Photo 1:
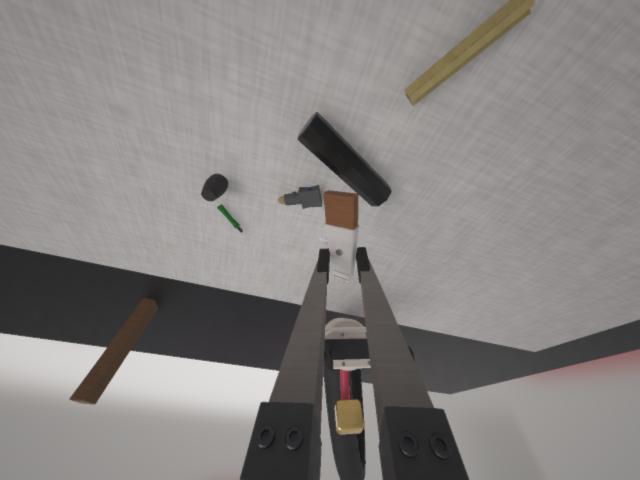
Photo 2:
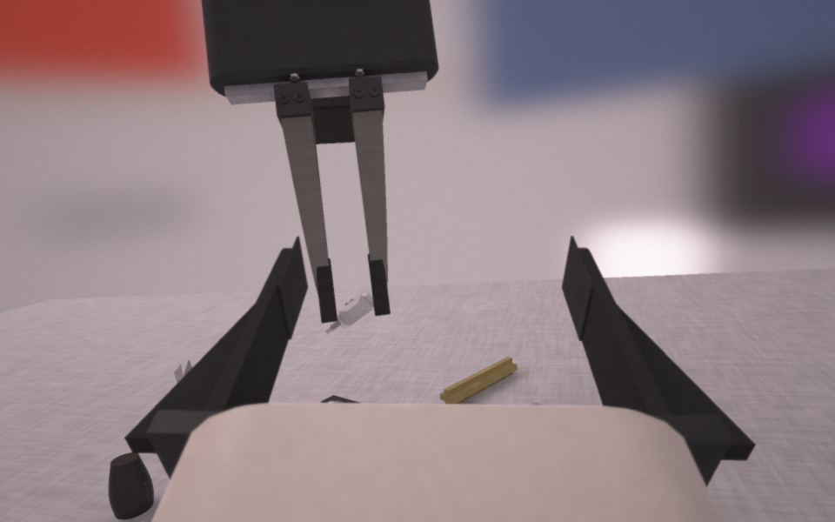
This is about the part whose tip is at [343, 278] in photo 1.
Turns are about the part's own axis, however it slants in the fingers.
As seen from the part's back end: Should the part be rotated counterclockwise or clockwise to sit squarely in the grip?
Counterclockwise
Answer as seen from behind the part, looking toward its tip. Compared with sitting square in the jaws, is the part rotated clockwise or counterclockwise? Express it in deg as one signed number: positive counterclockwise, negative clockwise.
-30
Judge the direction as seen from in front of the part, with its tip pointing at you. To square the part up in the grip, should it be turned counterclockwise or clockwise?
Clockwise
